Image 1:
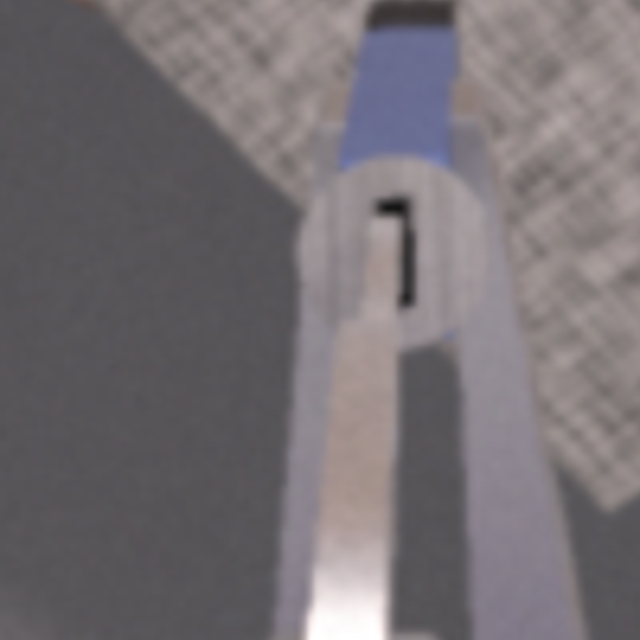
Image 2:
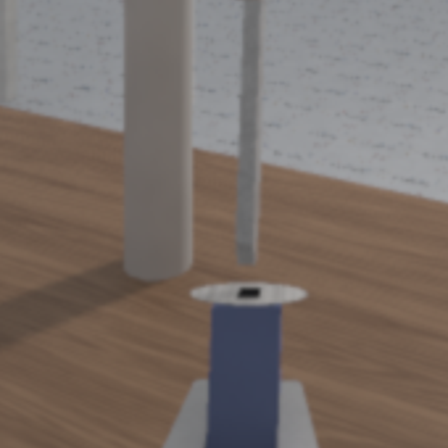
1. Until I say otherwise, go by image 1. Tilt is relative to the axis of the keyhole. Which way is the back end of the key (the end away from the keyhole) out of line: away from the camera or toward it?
Away from the camera

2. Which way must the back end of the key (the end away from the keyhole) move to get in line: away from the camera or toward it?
Toward it

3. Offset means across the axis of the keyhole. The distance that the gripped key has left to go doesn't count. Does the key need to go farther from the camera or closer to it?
Farther from the camera, by 2.4 mm.

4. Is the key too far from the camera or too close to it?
Too close to the camera, by 2.4 mm.

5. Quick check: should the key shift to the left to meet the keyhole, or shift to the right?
It should shift to the right.

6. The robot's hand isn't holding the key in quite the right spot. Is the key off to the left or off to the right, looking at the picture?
It's off to the left.

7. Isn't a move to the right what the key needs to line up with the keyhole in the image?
Yes
